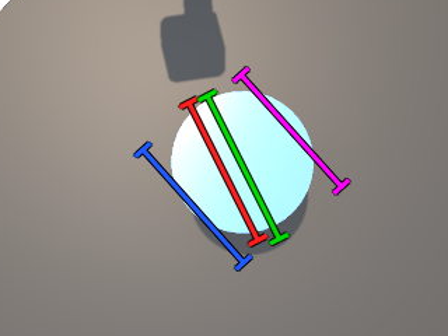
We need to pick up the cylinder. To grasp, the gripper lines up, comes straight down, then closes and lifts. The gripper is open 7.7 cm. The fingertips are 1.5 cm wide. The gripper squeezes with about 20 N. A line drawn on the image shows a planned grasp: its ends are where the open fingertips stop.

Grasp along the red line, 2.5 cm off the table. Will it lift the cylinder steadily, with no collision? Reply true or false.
true
